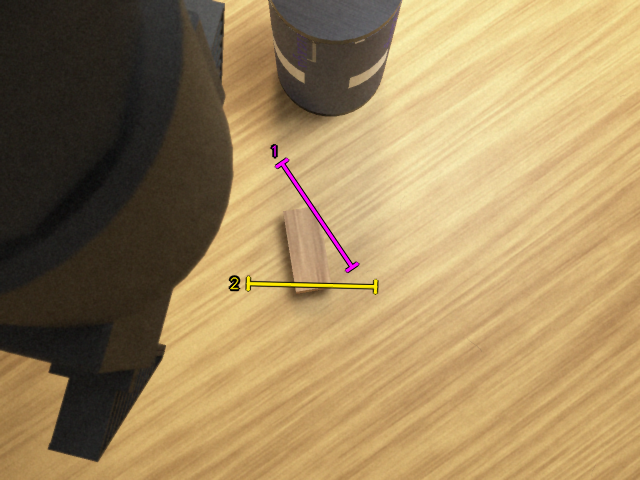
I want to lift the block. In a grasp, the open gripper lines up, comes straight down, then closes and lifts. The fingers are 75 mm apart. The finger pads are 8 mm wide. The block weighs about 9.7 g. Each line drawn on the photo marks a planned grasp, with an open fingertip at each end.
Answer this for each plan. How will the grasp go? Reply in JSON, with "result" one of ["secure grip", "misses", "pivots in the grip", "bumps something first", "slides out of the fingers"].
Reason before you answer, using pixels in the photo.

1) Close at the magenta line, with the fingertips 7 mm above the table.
Open fingertips: (281, 163) and (352, 267)
Way in: clear.
The fingers overlap it by 10 mm from their tips.
They meet a corner or a slope.
That's too steep for friction to hold.
Answer: {"result": "slides out of the fingers"}
